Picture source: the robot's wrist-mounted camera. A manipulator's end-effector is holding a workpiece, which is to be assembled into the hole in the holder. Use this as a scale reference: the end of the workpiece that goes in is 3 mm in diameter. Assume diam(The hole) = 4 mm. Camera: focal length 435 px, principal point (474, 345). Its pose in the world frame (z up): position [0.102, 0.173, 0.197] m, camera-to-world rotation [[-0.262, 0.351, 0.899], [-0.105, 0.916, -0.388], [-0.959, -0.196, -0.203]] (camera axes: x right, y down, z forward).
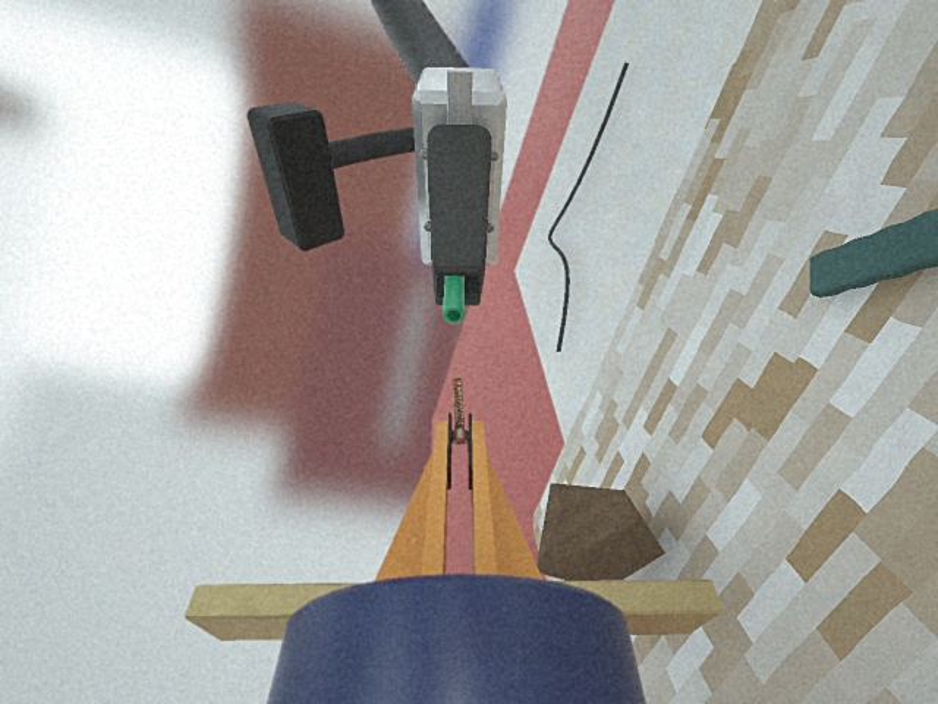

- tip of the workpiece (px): (457, 379)
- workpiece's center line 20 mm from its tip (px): (460, 442)
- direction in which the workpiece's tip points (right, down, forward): [-0.06, -0.81, 0.59]
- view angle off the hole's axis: 37°
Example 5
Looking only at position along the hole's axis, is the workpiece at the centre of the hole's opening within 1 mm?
no
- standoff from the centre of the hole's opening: 13.6 mm
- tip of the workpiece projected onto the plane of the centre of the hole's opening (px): (457, 349)
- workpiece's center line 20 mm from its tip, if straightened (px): (456, 433)
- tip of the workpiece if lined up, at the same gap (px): (452, 345)
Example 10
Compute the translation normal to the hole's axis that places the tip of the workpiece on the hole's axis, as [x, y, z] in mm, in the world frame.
[-11.2, -5.8, 4.6]
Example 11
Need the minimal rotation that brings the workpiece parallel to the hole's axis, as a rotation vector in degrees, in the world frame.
[6, 3, 12]
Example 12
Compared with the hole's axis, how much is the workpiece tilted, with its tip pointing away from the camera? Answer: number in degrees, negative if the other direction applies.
-13
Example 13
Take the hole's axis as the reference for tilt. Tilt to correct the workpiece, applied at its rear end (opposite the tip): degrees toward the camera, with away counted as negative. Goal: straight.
13°
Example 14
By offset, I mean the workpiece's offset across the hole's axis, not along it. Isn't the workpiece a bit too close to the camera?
No
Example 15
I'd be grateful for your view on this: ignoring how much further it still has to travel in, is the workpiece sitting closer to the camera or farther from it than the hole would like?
farther
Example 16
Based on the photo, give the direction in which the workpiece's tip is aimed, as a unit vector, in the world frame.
[0.26, -0.96, 0.10]
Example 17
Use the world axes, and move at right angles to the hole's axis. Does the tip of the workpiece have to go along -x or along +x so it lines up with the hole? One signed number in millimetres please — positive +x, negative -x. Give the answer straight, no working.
-11.2
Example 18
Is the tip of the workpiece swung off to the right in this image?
No.
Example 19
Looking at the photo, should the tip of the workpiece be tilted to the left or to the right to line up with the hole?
To the right.
